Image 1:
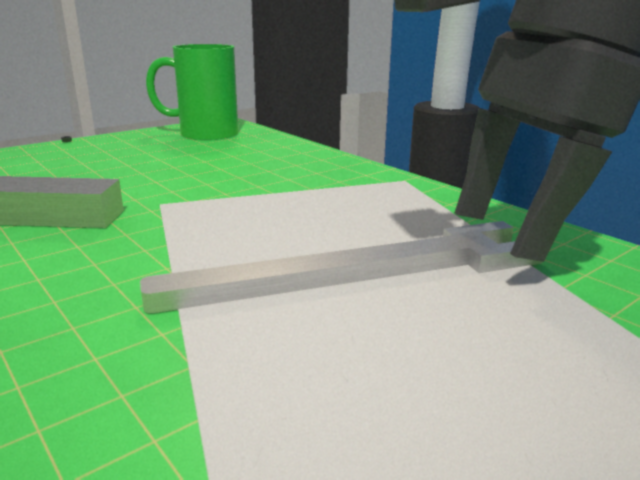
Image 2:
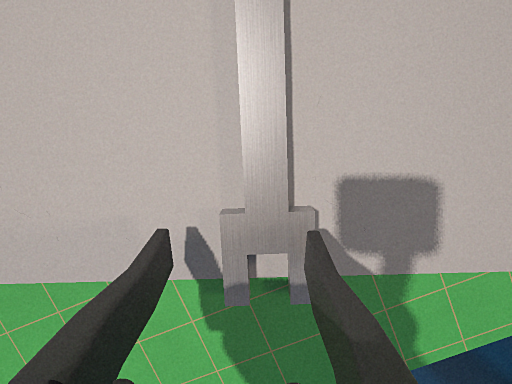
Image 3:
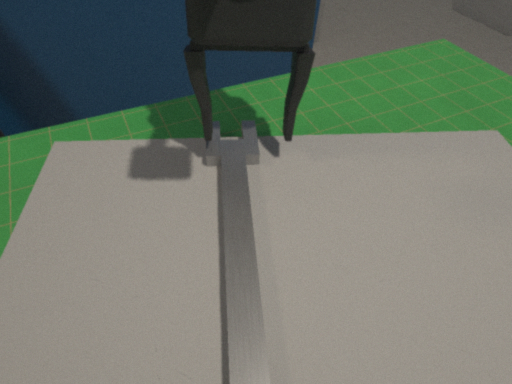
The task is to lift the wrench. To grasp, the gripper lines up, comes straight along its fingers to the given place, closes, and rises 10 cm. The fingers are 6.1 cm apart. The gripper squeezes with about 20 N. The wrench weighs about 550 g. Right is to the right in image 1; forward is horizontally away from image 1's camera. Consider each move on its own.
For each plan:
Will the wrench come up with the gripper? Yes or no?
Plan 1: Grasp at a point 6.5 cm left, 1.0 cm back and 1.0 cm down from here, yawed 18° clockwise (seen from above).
No
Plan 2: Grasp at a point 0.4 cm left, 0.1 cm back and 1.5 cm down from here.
No
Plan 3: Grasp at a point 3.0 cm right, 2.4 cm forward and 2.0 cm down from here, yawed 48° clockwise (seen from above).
No
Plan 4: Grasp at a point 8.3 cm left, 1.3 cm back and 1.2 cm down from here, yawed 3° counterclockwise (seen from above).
Yes
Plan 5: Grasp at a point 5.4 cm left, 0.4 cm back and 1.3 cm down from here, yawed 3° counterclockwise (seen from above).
Yes
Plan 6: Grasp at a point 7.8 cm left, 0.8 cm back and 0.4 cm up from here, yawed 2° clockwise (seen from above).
No
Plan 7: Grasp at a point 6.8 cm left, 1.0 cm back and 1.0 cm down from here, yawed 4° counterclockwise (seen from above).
Yes
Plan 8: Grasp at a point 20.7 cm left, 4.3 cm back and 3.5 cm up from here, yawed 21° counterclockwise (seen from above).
No
